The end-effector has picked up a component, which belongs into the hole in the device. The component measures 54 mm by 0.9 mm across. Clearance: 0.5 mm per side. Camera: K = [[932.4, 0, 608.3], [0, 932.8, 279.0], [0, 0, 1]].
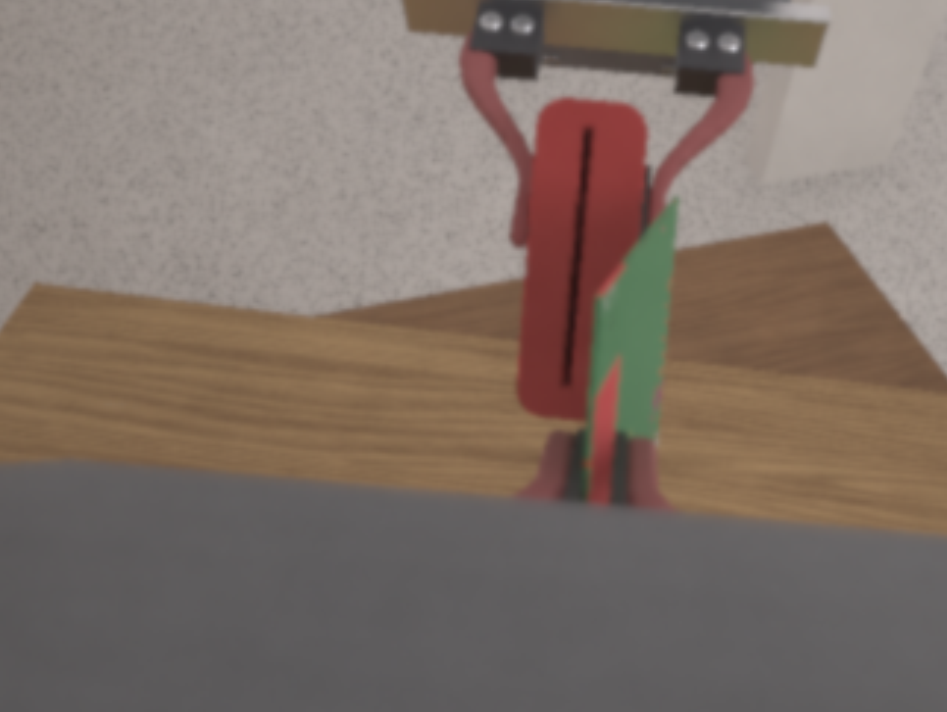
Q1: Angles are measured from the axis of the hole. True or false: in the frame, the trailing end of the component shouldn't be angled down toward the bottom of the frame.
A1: True
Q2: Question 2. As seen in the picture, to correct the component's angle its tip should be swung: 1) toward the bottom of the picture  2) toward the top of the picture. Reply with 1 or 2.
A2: 1
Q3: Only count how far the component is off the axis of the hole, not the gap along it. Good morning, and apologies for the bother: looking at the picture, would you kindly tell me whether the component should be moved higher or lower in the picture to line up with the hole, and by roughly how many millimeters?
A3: Higher, by 13 mm
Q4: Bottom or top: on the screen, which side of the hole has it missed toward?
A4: bottom
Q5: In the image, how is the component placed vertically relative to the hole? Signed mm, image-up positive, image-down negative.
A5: -13 mm
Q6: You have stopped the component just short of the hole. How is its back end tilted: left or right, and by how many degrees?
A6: Left, 8°
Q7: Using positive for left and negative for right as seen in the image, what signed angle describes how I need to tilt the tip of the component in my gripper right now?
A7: 8°
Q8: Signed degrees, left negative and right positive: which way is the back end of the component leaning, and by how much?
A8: -8°
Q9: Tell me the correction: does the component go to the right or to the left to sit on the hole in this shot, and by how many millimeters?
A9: To the left, 19 millimeters
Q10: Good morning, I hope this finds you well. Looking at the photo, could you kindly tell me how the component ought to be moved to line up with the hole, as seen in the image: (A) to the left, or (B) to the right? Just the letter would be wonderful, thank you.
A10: A
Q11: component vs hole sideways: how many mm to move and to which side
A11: 19 mm, left
